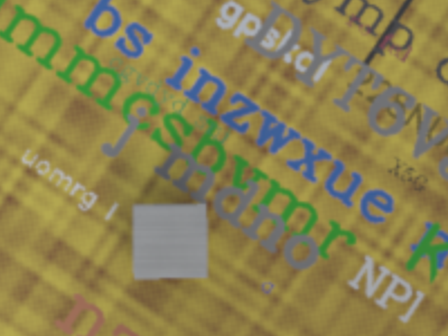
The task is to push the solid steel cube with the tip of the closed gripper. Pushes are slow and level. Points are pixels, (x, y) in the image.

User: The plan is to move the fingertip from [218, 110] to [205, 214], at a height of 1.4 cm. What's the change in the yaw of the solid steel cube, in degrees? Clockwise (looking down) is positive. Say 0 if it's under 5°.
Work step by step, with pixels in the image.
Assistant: In the image, it goes mostly down.
The center of mass is at [169, 239].
The push's line passes right of the center of mass.
Pushing down, right of the center of mass, turns it clockwise.
Answer: 18
